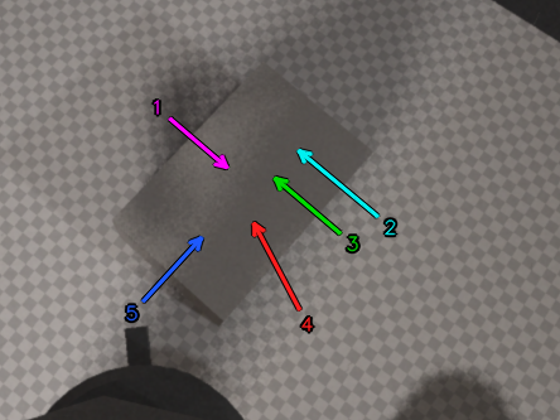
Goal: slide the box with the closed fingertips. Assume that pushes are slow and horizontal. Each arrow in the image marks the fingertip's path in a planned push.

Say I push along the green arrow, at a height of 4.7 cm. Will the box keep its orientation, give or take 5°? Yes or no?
No
